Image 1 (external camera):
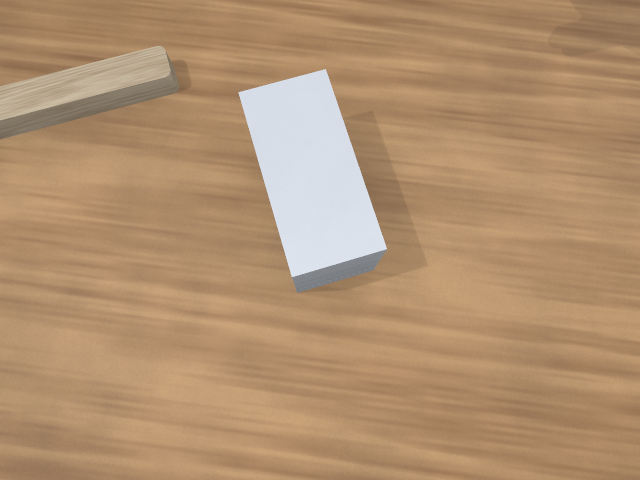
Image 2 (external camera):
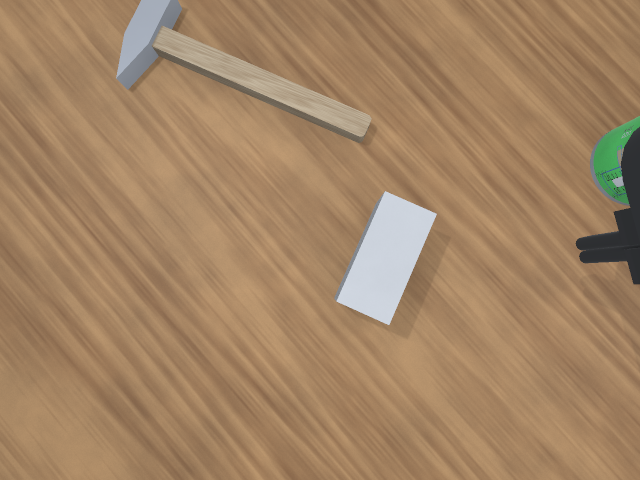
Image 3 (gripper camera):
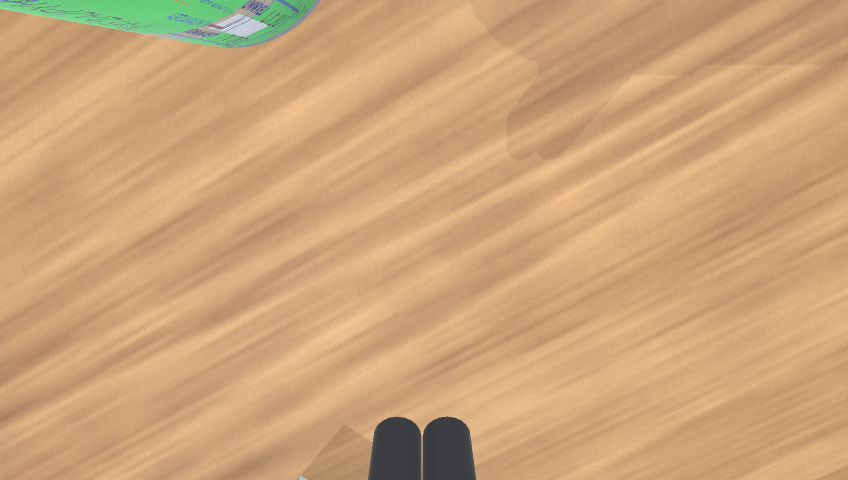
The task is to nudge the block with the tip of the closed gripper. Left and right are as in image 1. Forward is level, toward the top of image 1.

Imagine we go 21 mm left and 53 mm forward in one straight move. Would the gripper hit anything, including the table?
No.
